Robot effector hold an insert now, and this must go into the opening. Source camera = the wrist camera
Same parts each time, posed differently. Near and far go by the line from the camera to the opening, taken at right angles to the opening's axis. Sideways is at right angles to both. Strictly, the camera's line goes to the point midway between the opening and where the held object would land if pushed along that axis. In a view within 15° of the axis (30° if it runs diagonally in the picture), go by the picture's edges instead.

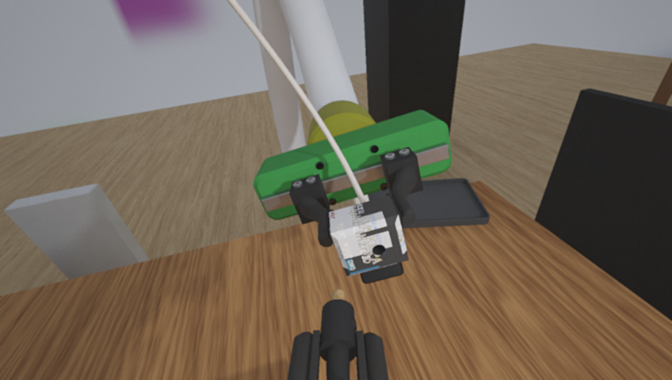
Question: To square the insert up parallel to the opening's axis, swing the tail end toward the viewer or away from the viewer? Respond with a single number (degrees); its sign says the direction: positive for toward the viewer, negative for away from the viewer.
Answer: -3

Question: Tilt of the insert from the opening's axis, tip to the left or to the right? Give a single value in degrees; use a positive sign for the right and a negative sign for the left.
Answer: 3

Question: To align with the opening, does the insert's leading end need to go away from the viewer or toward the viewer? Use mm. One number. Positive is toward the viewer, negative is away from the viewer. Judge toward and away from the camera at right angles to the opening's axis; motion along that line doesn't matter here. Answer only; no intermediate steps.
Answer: 10.4
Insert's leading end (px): [338, 293]
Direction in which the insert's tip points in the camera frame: [0.02, -0.41, 0.91]

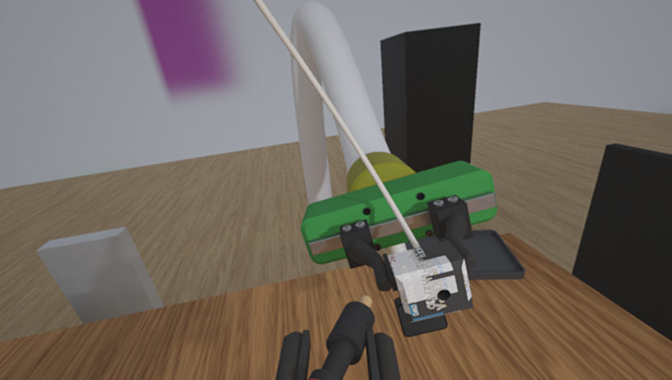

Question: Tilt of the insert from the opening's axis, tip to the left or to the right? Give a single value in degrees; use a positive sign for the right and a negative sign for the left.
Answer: 20
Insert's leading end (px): [365, 300]
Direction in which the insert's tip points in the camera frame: [0.38, -0.29, 0.88]

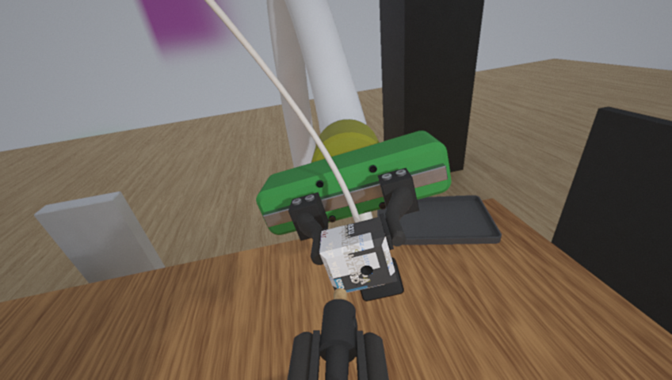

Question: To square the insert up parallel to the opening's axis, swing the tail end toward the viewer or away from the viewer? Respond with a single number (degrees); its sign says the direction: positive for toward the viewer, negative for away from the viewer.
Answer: 2

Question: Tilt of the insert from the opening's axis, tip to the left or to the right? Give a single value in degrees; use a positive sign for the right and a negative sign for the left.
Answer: 2

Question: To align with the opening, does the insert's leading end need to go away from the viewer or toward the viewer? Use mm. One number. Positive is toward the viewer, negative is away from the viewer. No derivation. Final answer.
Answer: 3.3
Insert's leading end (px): [340, 292]
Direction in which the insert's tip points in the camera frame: [0.06, -0.44, 0.90]

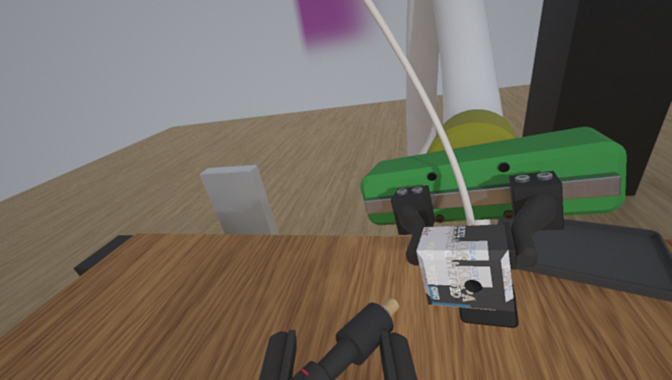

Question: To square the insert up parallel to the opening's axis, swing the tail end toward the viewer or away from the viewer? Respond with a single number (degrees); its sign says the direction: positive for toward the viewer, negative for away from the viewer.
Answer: 1

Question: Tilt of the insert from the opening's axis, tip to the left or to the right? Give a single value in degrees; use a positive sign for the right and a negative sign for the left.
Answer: 19

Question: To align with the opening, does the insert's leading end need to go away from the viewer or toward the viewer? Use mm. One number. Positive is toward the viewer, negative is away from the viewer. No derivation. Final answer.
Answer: 15.0
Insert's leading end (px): [393, 303]
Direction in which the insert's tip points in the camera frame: [0.70, -0.32, 0.64]

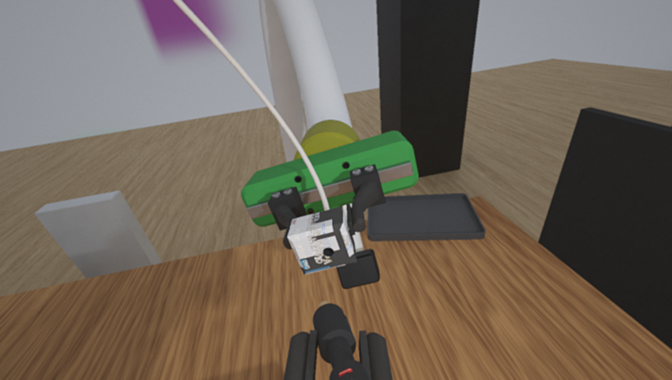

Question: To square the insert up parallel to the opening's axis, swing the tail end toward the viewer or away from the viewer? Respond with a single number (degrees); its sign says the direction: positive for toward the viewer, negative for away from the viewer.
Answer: -17

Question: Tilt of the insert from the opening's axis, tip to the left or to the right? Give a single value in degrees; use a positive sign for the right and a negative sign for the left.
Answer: -11

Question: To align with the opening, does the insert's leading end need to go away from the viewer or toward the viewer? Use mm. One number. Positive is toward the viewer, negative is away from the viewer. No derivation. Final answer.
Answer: 6.7
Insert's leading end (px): [324, 306]
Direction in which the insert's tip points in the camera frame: [-0.19, -0.13, 0.97]

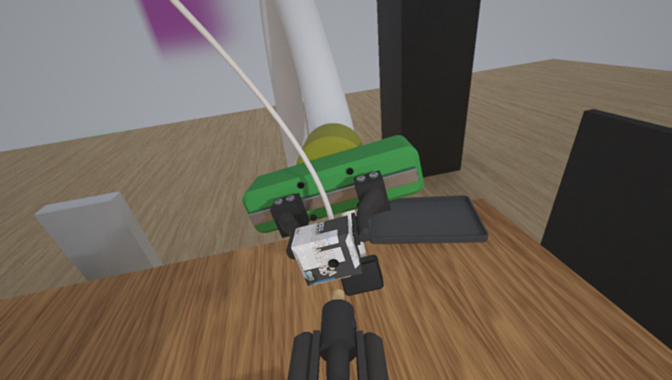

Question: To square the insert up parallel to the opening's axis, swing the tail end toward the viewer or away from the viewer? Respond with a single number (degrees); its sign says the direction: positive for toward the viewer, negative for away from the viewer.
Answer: 0

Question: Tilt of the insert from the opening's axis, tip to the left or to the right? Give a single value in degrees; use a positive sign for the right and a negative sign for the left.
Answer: 0

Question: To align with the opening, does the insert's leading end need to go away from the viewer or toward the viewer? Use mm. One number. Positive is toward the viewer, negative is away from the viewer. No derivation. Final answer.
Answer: -0.9
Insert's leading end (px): [338, 293]
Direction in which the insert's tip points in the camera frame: [0.02, -0.41, 0.91]

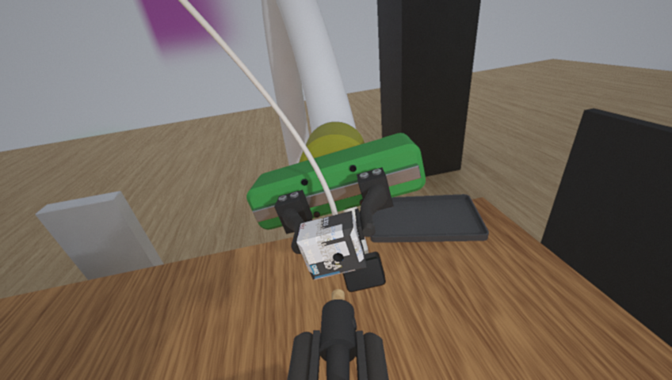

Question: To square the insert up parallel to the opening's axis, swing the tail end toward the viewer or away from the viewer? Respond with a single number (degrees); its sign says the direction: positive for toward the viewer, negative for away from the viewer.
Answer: 0

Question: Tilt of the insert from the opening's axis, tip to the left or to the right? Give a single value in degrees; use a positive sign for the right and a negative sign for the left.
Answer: 0

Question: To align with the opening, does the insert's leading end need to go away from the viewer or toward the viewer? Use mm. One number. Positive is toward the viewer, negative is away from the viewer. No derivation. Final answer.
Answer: 0.0
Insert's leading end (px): [338, 293]
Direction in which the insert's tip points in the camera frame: [0.02, -0.41, 0.91]

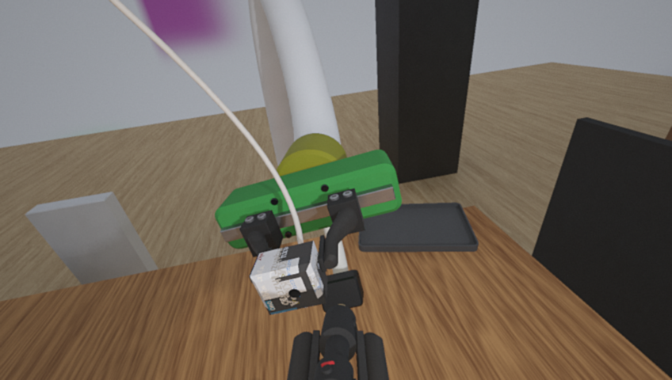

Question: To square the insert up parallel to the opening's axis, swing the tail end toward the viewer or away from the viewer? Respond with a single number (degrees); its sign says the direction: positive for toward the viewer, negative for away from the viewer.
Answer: -21

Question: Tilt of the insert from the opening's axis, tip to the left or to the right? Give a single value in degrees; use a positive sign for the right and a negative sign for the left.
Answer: 5

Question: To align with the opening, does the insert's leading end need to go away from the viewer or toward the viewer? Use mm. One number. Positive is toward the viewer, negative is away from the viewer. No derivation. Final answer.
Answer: -3.1
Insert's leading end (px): [341, 309]
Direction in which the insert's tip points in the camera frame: [0.08, -0.05, 1.00]
